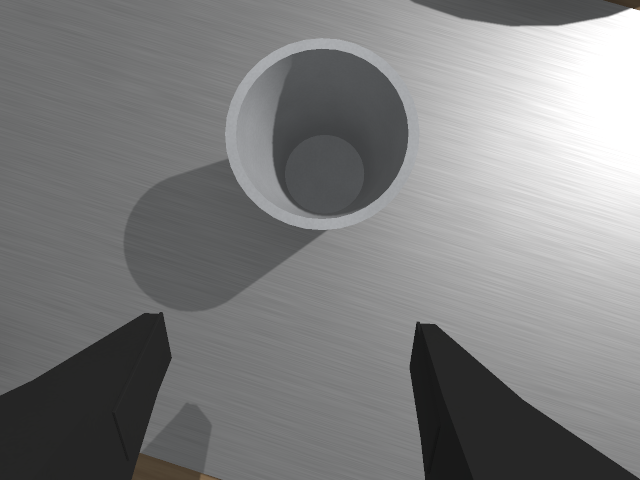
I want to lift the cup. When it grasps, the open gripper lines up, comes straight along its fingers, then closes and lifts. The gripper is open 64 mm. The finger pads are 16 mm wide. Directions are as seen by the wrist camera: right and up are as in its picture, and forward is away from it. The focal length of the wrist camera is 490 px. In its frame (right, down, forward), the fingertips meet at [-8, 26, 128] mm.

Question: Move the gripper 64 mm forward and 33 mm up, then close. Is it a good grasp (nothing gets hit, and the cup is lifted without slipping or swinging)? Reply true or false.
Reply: false
